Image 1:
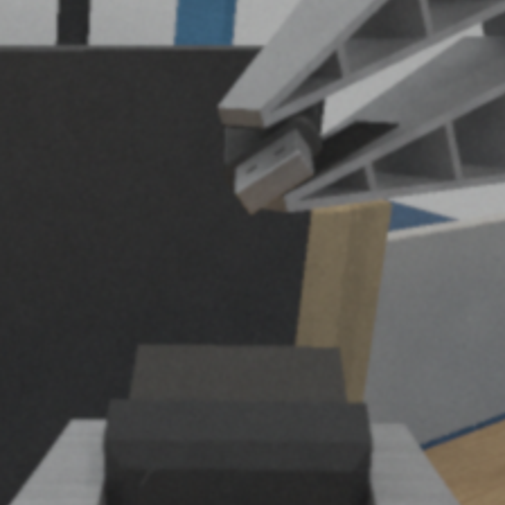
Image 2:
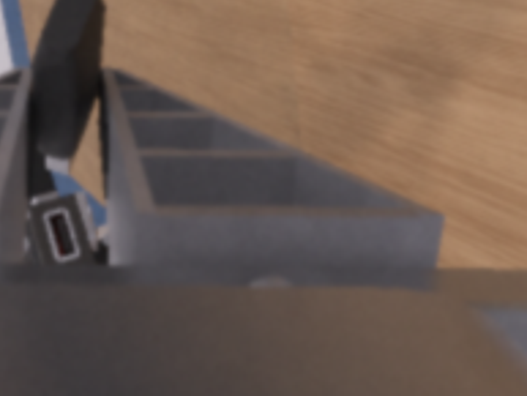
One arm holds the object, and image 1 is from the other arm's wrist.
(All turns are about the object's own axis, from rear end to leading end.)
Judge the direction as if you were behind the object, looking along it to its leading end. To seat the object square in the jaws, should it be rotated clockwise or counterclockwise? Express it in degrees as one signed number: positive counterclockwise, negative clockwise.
+18.8

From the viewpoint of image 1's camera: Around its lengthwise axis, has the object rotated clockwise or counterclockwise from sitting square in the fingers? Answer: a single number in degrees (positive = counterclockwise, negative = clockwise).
+18.8

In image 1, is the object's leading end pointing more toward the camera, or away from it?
toward

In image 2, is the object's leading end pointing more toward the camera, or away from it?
away

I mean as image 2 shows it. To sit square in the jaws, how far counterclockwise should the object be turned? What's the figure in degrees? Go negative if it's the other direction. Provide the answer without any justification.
+18.8

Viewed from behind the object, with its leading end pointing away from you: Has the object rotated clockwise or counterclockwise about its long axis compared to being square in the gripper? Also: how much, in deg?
clockwise, 18.8°
